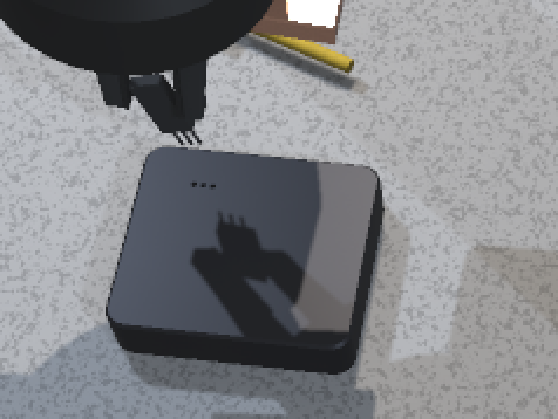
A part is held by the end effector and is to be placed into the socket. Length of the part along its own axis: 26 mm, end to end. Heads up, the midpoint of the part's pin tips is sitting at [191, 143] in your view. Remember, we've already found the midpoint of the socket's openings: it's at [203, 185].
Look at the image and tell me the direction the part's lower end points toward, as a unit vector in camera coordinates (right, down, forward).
[0.30, 0.47, 0.83]

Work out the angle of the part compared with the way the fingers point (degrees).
23 degrees

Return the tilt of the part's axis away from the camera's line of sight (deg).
46 degrees

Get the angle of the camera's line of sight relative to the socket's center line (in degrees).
35 degrees

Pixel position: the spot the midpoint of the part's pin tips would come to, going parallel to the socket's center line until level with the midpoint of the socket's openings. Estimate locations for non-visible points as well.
[201, 179]

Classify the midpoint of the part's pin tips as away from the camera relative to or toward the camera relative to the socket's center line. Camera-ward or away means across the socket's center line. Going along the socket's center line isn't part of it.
Away

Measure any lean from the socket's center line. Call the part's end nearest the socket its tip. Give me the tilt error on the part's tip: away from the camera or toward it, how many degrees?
Toward the camera, 8°

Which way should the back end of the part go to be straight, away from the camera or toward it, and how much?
Toward the camera, 8 degrees.

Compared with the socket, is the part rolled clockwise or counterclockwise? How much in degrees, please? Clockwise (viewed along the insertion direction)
Hard to tell from this view: probably between 23 degrees clockwise and 6 degrees counterclockwise. A closer look or another angle would help.
